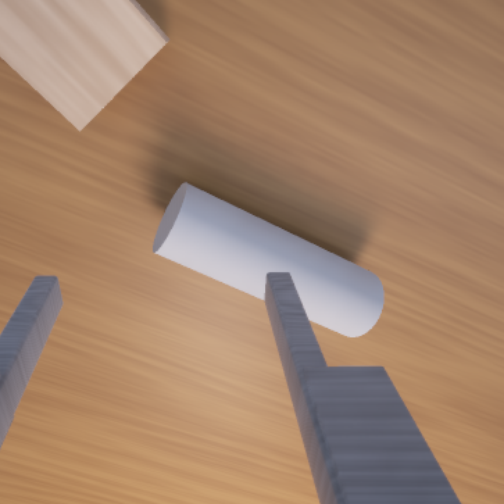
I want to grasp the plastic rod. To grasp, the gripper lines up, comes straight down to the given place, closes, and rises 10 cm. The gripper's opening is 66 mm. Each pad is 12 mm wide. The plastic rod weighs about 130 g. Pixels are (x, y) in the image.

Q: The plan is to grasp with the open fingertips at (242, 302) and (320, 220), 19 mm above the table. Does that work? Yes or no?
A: Yes
